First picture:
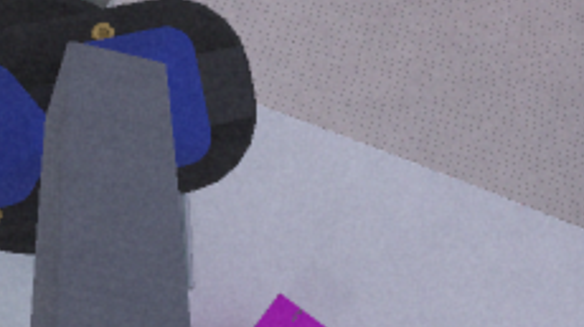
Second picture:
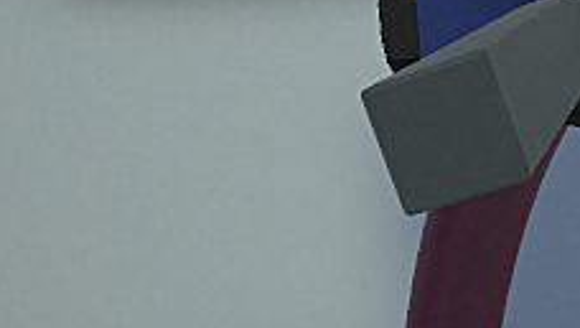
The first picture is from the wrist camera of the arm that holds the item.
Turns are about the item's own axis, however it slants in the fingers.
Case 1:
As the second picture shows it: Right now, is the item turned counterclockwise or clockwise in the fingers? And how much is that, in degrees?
15.9° counterclockwise
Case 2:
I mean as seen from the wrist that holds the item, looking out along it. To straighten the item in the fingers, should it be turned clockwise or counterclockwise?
counterclockwise
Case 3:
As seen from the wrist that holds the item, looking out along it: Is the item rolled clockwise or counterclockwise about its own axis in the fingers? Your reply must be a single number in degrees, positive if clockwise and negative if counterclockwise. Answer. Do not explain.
15.9
